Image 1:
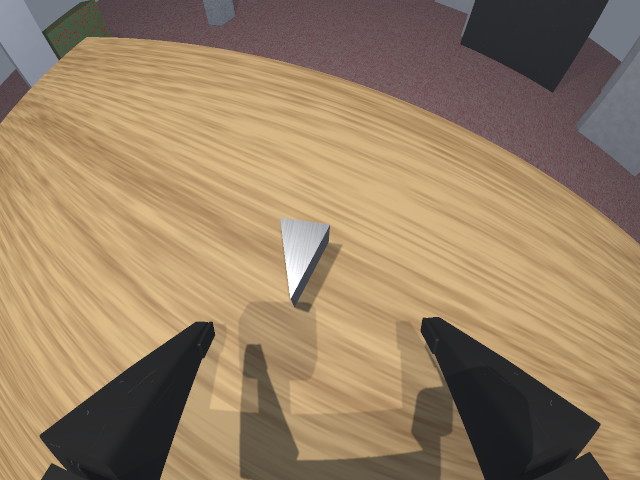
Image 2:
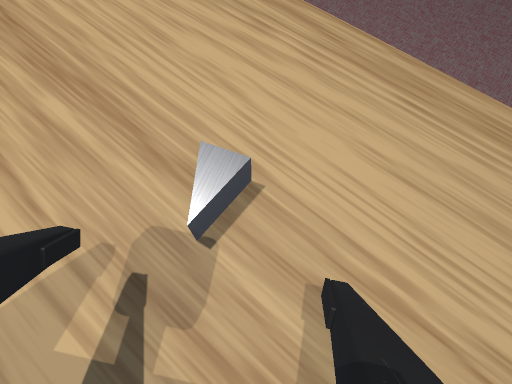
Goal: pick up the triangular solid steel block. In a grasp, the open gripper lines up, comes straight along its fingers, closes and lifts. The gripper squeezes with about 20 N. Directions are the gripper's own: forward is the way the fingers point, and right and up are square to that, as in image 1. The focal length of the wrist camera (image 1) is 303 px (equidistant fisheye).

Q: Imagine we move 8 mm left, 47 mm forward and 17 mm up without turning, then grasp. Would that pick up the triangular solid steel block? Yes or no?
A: Yes

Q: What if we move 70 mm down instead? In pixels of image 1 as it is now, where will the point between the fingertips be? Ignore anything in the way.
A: [319, 420]

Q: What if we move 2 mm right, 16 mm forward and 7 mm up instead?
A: [320, 301]

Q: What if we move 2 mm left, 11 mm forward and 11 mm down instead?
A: [313, 335]

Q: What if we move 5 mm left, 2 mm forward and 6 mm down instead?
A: [308, 338]

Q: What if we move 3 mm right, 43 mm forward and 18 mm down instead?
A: [321, 315]

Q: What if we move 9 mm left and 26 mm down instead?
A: [302, 369]
